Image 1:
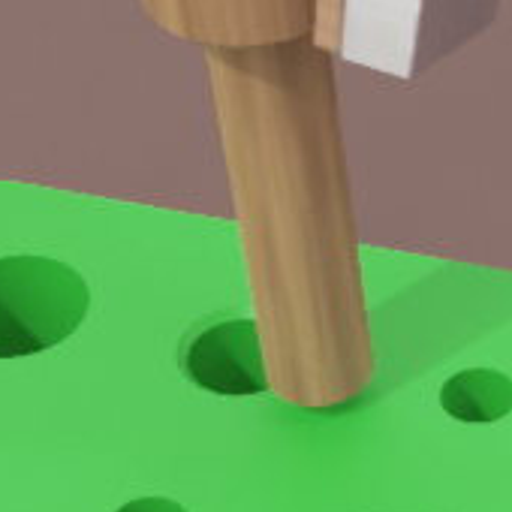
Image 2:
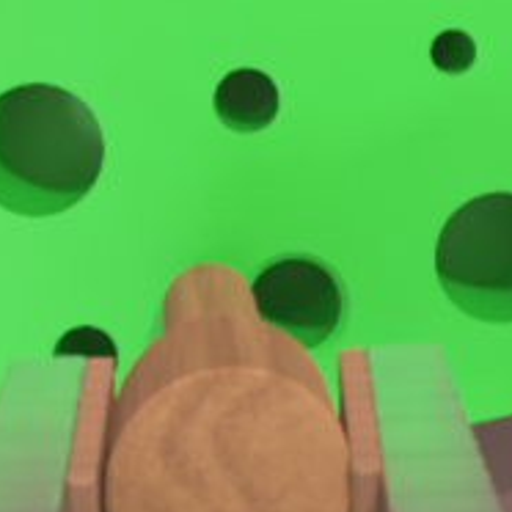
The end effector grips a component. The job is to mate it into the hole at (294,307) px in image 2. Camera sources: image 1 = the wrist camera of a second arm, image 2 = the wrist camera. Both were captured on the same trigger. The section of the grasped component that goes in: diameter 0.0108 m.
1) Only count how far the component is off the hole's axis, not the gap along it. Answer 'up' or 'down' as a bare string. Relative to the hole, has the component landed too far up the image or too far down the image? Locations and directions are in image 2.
up
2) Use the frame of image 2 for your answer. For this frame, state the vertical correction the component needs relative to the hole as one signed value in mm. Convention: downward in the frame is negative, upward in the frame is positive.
-0.6 mm
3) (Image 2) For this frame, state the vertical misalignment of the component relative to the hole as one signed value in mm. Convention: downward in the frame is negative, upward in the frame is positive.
+0.6 mm
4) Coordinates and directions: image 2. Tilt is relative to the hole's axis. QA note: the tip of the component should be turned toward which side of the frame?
Right
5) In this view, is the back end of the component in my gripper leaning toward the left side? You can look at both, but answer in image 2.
No
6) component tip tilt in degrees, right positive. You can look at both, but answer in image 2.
-3
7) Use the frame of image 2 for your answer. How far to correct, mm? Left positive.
-10.2 mm
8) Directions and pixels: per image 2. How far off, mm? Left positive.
10.2 mm
